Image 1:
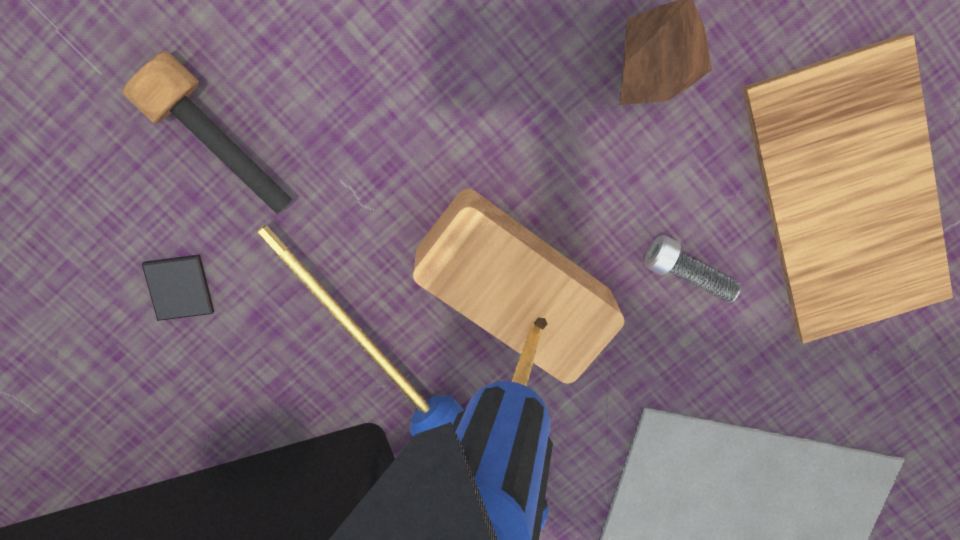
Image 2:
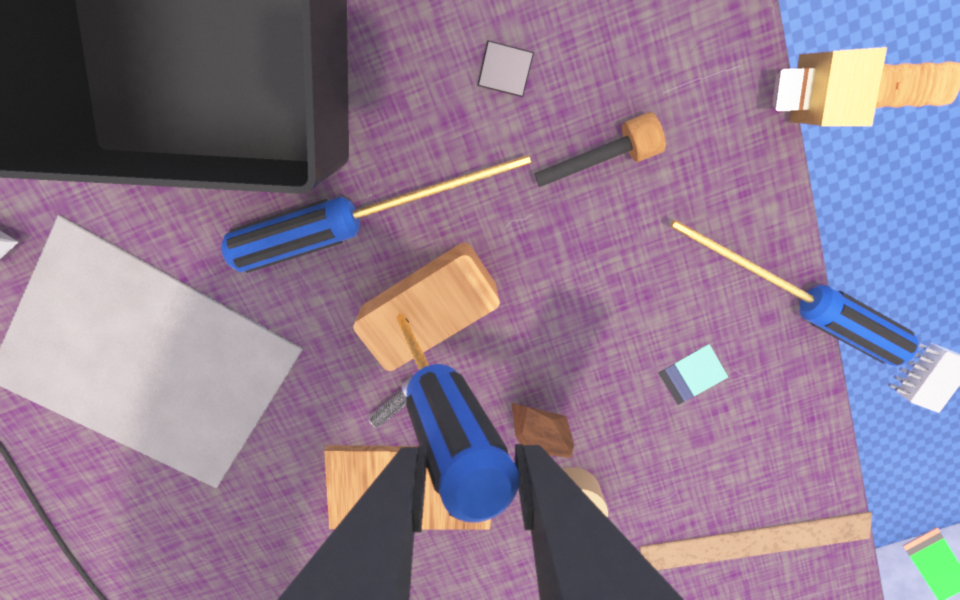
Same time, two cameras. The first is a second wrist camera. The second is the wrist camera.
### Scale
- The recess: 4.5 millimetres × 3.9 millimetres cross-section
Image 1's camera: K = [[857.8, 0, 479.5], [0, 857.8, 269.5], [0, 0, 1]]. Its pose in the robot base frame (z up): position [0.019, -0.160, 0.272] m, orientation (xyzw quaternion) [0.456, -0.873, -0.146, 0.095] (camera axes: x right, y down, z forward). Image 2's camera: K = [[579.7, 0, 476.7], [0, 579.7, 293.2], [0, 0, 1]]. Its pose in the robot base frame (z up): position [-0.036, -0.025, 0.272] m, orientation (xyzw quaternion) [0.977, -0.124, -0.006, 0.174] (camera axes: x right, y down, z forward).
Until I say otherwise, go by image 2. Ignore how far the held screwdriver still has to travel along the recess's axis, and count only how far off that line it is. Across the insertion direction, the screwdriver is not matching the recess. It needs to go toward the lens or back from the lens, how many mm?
Back from the lens, 2.0 mm.
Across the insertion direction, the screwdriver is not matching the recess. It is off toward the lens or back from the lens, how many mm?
Toward the lens, 2.0 mm.
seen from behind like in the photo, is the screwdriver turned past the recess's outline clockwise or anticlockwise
clockwise
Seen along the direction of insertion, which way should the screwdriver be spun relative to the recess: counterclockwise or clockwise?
It should be spun counterclockwise.
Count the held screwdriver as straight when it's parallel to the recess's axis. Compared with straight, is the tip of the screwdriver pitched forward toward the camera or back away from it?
The tip is pitched back away from the camera.
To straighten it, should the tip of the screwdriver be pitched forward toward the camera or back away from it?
The tip should be pitched forward toward the camera.
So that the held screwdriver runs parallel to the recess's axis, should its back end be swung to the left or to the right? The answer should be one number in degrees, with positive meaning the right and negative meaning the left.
-11
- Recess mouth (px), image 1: (540, 323)
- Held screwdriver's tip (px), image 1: (535, 331)
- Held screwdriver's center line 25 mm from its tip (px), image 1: (529, 351)
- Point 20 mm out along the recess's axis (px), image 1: (547, 350)
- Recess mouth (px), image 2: (404, 321)
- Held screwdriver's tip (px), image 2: (400, 317)
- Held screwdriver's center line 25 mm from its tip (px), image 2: (408, 333)
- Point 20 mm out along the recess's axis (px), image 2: (400, 339)
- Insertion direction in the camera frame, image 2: [-0.03, -0.34, 0.94]
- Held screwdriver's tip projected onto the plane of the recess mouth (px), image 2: (400, 317)
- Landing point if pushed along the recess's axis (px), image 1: (535, 330)
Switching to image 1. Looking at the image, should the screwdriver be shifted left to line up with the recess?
No
